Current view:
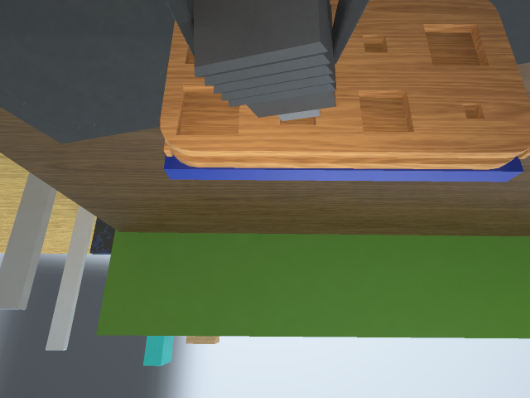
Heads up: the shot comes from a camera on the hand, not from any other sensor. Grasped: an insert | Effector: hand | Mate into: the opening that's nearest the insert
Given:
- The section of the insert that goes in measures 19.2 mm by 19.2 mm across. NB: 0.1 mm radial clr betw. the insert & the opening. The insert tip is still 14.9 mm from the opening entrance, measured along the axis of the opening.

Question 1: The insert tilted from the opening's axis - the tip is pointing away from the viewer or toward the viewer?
away

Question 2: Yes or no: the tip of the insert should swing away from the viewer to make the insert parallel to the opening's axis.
no

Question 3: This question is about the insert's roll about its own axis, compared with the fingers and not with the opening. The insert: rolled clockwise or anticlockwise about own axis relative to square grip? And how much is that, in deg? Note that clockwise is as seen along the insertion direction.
anticlockwise, 2°

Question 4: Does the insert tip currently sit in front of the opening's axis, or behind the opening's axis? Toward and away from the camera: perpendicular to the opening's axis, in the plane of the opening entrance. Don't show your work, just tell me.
in front

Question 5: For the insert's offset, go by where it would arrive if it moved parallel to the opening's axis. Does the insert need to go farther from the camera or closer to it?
Farther from the camera, by 5.5 mm.

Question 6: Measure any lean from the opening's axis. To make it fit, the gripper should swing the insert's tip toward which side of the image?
Left
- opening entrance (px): [297, 109]
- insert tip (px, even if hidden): [300, 100]
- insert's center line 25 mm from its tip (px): [289, 78]
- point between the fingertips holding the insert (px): [266, 55]
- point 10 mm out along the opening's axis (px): [299, 98]
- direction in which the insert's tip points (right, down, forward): [0.30, 0.09, 0.95]
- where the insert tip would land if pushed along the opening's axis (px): [297, 118]
